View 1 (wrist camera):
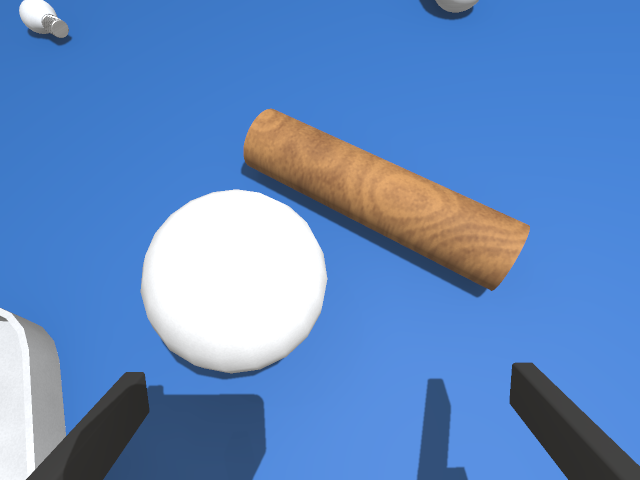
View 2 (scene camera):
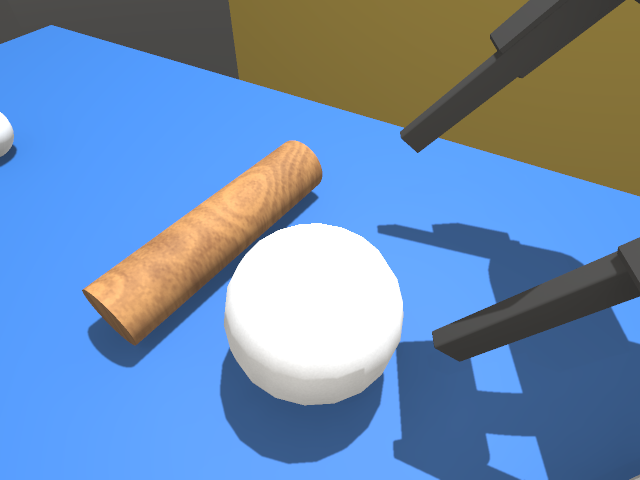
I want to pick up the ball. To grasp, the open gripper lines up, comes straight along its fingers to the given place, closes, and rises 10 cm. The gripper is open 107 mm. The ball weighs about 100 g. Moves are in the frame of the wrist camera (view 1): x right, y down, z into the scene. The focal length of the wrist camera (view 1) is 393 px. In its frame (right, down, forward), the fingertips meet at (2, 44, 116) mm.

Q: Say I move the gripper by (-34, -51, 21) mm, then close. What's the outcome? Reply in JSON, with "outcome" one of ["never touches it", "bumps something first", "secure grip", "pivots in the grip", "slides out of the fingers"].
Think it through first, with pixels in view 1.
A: Open fingertips: (76, 222) and (382, 213)
Their height above the table: 60 mm
Way in: clear.
The fingers overlap it by 17 mm from their tips.
They meet a corner or a slope.
That's too steep for friction to hold.
Answer: {"outcome": "slides out of the fingers"}
